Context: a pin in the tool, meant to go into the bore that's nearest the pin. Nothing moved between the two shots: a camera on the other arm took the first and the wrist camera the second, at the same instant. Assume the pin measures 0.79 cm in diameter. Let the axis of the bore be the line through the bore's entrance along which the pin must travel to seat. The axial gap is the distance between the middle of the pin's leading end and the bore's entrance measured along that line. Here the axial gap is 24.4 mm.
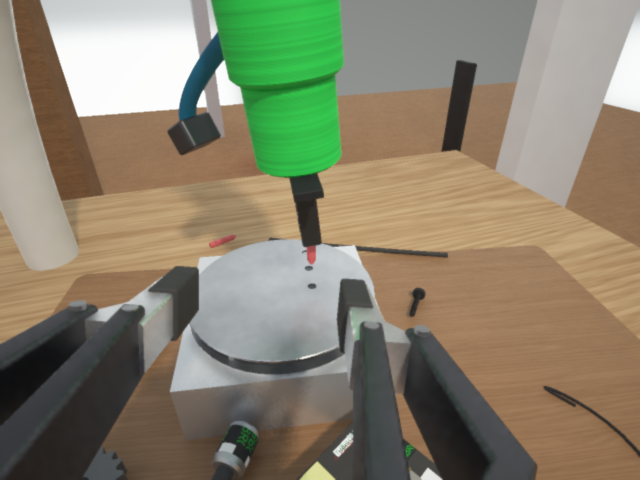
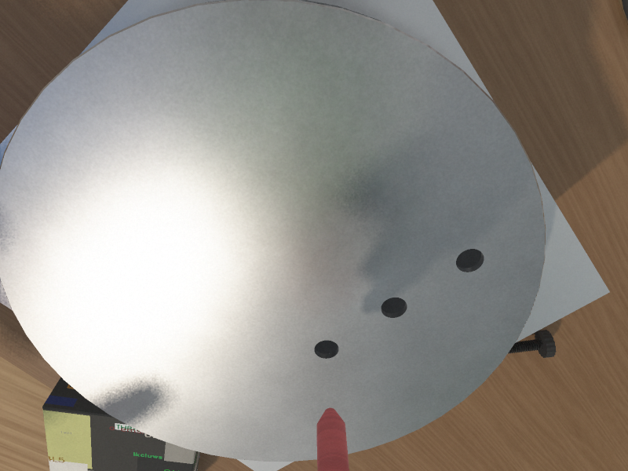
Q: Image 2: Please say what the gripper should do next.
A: It's lined up and straight, so slide it straight in.
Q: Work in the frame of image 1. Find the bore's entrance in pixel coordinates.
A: (312, 286)
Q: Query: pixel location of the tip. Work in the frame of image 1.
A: (311, 263)
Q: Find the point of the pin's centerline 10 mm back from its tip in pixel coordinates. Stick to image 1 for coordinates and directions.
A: (311, 253)
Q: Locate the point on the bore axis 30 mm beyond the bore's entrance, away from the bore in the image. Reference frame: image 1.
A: (311, 258)
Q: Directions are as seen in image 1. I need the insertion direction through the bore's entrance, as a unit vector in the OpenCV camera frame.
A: [0.00, 0.85, 0.53]
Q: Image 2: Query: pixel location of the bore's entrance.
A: (326, 349)
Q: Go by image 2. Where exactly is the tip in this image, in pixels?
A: (330, 411)
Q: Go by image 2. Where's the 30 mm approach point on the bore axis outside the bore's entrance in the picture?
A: (331, 429)
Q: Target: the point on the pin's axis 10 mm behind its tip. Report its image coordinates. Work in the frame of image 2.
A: (331, 443)
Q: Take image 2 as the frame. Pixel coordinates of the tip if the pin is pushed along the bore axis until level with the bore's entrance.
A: (326, 349)
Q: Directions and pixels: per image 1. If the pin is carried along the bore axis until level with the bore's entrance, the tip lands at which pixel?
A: (312, 286)
